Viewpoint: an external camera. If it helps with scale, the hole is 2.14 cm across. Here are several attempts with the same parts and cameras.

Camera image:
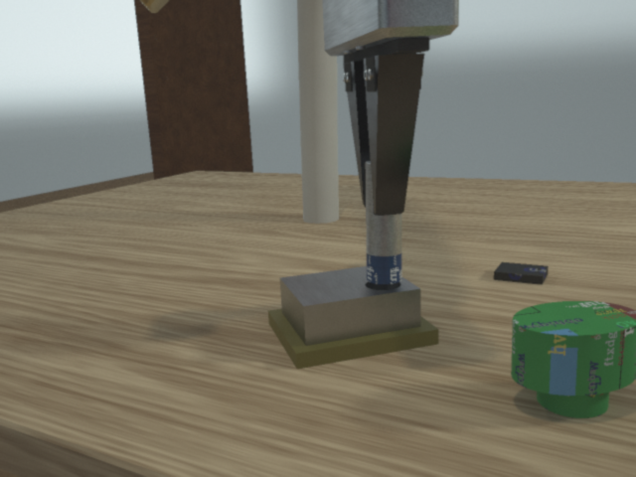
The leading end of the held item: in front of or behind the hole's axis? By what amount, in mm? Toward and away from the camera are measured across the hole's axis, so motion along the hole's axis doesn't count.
2 mm behind
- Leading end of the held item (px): [384, 279]
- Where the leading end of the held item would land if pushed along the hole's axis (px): [384, 283]
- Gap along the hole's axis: 2 mm

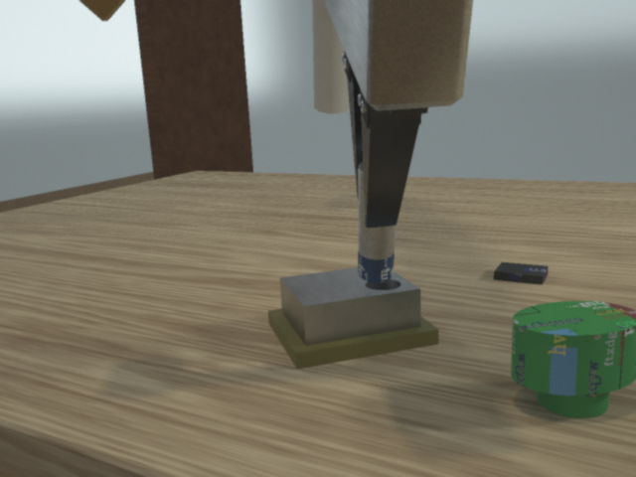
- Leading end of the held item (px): [375, 272]
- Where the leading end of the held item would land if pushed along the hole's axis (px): [376, 284]
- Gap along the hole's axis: 8 mm

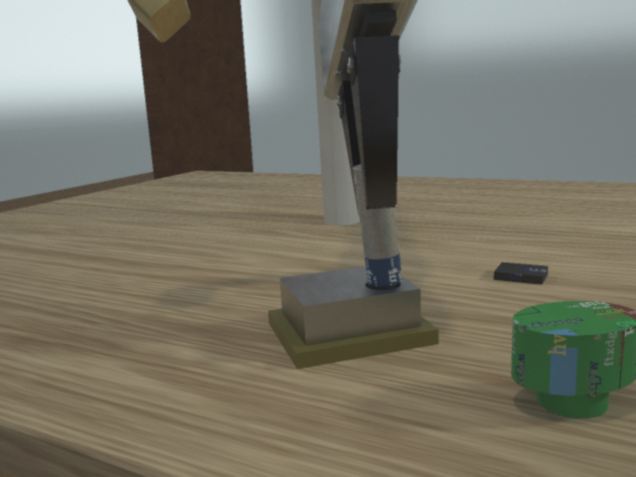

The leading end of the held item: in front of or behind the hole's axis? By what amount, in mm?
4 mm behind
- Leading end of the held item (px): [385, 280]
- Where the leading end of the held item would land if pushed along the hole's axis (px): [385, 282]
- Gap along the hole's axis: 1 mm

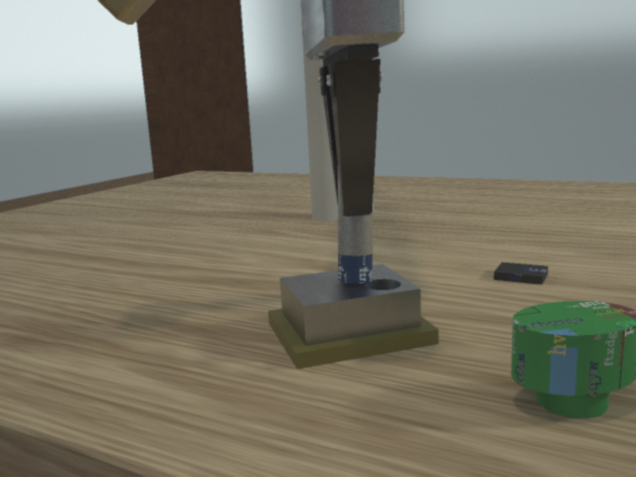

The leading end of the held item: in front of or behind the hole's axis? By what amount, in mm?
7 mm behind
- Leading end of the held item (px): [355, 279]
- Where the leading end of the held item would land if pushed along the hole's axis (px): [355, 281]
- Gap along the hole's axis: 1 mm

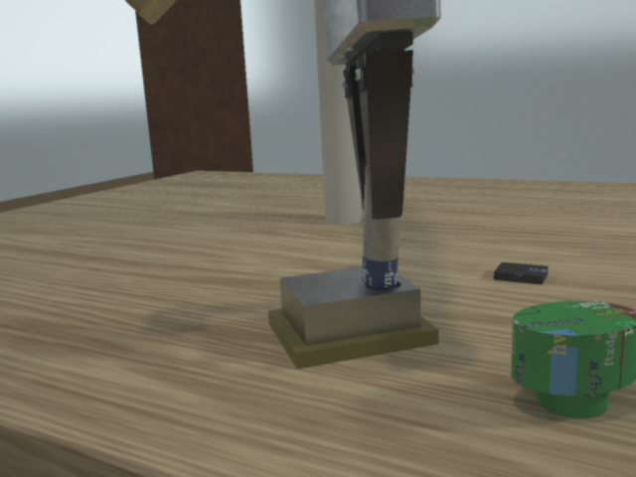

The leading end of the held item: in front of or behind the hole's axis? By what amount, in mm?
3 mm behind
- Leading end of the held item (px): [379, 280]
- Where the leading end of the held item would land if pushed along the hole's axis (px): [379, 282]
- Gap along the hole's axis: 1 mm
